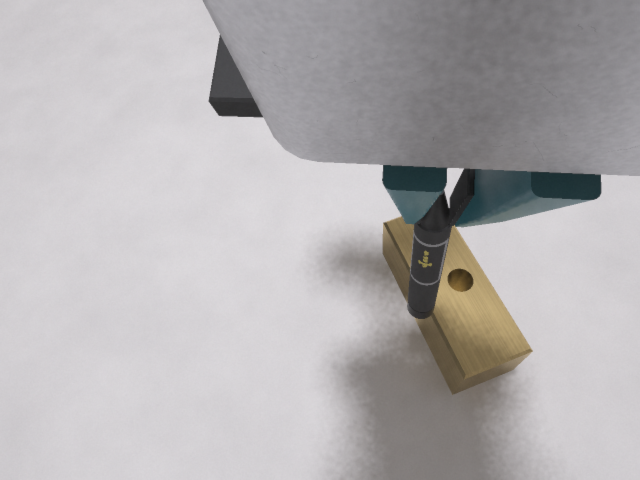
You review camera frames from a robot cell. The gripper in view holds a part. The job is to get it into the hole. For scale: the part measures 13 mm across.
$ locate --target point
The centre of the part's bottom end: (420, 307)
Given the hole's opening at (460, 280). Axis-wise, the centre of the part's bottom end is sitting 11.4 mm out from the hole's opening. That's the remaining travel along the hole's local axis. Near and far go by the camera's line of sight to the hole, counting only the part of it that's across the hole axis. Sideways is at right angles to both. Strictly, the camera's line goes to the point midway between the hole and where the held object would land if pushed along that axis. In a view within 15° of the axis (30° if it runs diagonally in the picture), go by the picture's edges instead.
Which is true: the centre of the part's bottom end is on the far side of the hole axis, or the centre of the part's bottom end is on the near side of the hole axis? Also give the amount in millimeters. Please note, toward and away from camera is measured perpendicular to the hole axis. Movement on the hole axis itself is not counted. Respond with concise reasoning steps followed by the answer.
Bottom at (420, 307), hole at (460, 280)
Gap along the axis ≈ 11.4 mm
Pushed straight in, it lands at (418, 315)
Its miss has a component of 47.1 px to the near side
Scale that way ≈ 1.75 px/mm
Offset = 47.1 / 1.75 = 26.9 mm
Answer: 26.9 mm to the near side
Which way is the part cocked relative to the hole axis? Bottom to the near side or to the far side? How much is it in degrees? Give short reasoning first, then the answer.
Bottom at (420, 307)
50 mm back along its center line: (428, 257)
If it were straight, that would be at (431, 260)
The difference has a component of 2.4 px to the far side
At about 2.23 px/mm, that's 2.4 / 2.23 = 1.1 mm
Its upper end leans asin(1.1 / 50) = 1° that way, so its bottom points to the near side
Answer: 1 deg to the near side
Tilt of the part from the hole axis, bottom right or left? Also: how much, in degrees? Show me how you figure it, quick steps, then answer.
Bottom at (420, 307)
50 mm back along its center line: (428, 257)
If it were straight, that would be at (431, 260)
The difference has a component of 4.4 px left
At about 2.59 px/mm, that's 4.4 / 2.59 = 1.7 mm
Its upper end leans asin(1.7 / 50) = 2° that way, so its bottom points right
Answer: 2 deg right
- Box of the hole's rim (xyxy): [447, 268, 473, 291]
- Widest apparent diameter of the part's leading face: 23 px
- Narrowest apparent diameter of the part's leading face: 20 px
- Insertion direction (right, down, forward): [0.09, 0.51, 0.86]
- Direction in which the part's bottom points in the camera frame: [0.11, 0.54, 0.84]
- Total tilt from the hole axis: 2 deg
